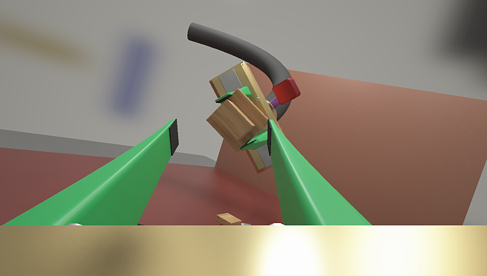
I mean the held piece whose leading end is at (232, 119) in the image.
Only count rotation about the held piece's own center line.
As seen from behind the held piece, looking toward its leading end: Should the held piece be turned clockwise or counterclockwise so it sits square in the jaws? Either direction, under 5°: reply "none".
Counterclockwise
